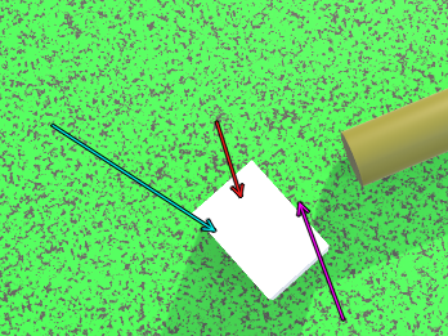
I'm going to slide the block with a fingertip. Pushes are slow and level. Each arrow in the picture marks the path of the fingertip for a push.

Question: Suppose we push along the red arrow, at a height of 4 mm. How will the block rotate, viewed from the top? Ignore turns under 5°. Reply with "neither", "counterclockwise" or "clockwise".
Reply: neither
